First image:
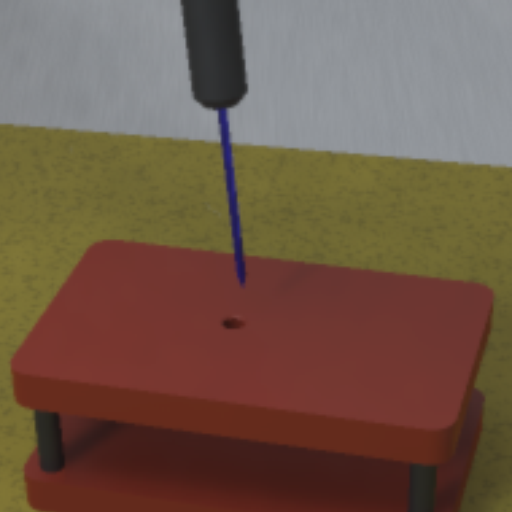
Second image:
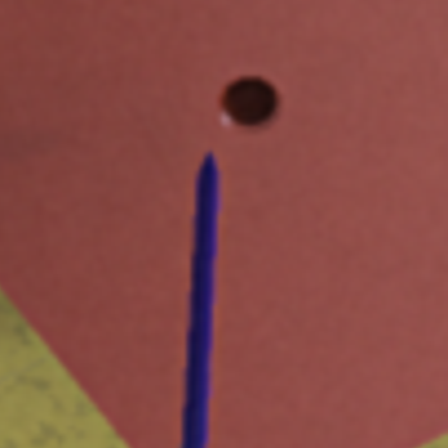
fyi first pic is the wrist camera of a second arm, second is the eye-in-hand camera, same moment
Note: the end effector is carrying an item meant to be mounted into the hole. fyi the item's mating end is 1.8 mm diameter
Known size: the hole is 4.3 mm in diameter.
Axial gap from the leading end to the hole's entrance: 5.9 mm
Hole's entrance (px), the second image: (249, 105)
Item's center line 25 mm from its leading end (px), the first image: (227, 159)
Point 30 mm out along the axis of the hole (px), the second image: (265, 325)
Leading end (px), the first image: (243, 288)
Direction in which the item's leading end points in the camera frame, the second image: [0.06, -0.77, 0.63]
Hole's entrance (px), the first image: (233, 322)
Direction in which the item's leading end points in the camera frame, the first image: [0.10, 0.86, 0.50]
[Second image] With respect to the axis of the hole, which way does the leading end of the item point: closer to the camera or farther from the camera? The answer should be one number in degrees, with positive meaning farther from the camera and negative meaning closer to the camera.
-11
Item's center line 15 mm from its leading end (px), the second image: (202, 292)
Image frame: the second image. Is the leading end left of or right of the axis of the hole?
Left
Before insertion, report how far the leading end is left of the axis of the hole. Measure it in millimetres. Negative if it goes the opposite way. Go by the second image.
3.3
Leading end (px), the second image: (209, 150)
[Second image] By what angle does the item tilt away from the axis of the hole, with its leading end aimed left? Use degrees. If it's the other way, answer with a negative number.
-4
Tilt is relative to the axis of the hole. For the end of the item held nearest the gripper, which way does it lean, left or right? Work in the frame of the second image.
left
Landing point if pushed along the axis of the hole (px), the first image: (243, 315)
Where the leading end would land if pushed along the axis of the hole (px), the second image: (208, 112)
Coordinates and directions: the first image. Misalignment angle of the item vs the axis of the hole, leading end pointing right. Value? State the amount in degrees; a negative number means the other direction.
5
